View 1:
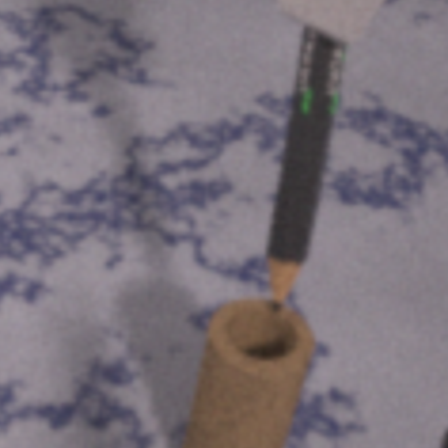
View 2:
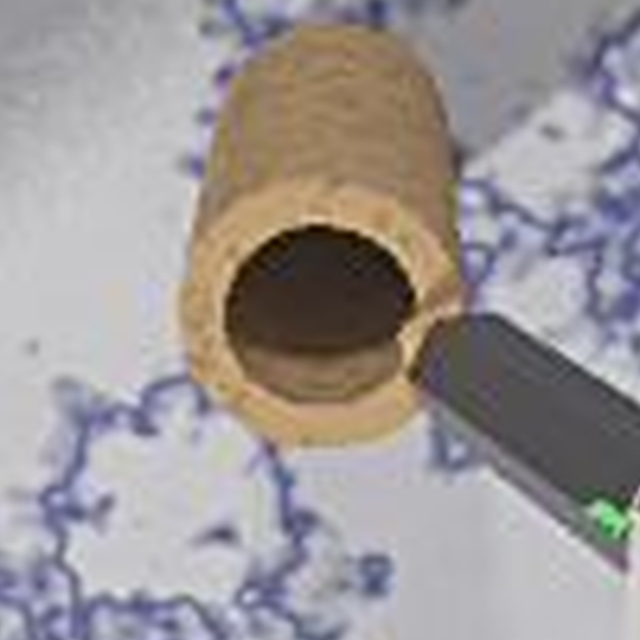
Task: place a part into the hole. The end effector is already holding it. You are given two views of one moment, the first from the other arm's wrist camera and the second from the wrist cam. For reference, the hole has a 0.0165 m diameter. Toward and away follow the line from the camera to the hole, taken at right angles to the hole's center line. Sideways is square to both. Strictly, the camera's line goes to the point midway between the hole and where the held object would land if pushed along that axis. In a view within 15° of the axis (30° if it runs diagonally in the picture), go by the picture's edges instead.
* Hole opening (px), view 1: (262, 333)
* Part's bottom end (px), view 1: (275, 312)
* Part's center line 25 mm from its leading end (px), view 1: (295, 208)
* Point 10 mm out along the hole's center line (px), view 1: (270, 301)
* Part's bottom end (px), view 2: (403, 325)
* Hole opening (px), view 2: (321, 317)
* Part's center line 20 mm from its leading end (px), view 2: (495, 390)
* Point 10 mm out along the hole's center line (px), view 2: (318, 363)
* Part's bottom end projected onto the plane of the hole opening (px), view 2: (403, 321)
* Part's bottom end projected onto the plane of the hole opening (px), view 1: (274, 316)
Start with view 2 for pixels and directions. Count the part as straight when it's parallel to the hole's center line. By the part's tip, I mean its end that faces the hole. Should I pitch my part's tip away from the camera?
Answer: No.
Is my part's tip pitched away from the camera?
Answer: Yes.
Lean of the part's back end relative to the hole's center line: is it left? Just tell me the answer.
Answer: No
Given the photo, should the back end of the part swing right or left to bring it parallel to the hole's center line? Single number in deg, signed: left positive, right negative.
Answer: 20
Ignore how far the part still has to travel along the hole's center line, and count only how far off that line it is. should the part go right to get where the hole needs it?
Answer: no
